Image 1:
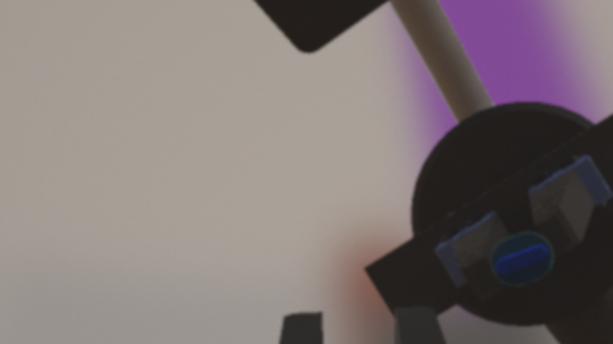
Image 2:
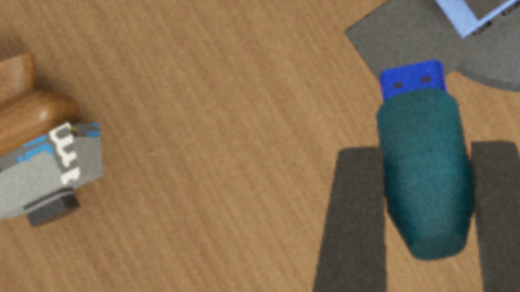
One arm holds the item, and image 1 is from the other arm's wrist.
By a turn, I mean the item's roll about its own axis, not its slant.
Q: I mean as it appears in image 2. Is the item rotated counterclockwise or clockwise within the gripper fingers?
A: Counterclockwise

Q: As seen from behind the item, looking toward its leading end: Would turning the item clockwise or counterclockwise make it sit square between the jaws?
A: Clockwise

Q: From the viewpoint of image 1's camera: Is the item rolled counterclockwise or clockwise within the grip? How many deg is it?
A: Clockwise, 10°

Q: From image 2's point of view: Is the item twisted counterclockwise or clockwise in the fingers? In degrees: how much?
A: Counterclockwise, 10°
